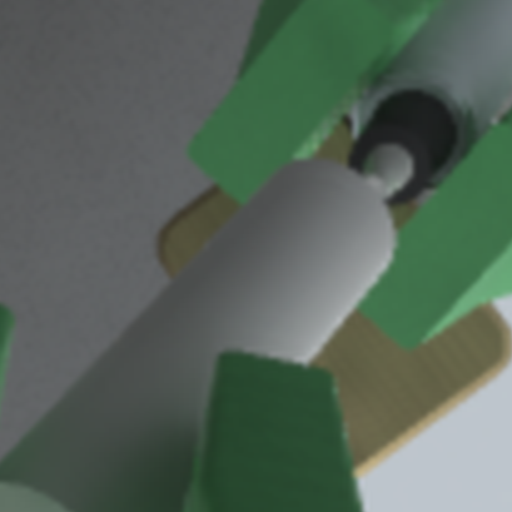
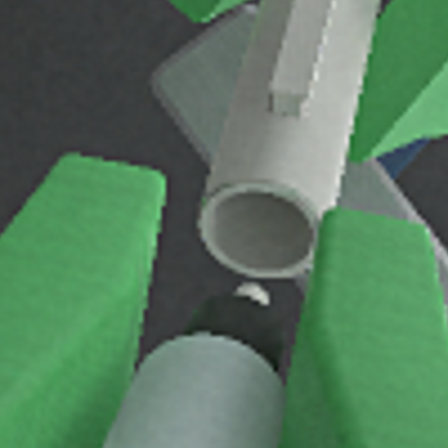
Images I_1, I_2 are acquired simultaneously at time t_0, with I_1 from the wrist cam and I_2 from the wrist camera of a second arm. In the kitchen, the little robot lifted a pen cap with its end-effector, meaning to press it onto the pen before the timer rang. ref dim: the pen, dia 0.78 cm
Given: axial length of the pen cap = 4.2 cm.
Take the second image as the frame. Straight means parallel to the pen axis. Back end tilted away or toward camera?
toward

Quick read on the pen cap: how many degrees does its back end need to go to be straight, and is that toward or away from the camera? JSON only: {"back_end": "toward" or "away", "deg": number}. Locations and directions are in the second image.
{"back_end": "away", "deg": 16}

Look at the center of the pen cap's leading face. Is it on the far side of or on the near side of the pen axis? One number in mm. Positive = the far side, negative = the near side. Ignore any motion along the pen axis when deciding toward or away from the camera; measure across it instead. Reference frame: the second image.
3.0

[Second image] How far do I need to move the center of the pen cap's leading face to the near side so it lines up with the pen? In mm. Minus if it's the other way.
3.0
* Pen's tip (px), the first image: [372, 189]
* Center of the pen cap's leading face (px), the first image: [328, 221]
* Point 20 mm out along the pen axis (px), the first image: [312, 275]
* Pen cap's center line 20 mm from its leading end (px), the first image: [202, 363]
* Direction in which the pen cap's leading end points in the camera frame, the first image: [0.46, -0.51, 0.73]
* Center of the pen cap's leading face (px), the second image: [261, 231]
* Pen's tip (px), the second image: [250, 298]
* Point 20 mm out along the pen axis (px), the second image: [291, 190]
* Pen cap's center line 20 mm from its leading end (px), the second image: [299, 85]
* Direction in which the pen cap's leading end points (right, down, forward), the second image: [-0.15, 0.62, -0.77]
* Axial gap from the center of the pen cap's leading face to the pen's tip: 17.0 mm
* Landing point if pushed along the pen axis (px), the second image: [223, 326]
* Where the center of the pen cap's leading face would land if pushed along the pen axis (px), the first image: [379, 152]

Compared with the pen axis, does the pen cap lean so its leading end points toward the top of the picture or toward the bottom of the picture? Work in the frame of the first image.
Up

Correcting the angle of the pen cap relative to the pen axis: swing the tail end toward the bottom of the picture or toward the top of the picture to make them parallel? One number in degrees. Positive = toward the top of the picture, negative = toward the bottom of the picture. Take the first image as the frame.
11

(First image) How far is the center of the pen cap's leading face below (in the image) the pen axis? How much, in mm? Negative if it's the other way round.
-3.2
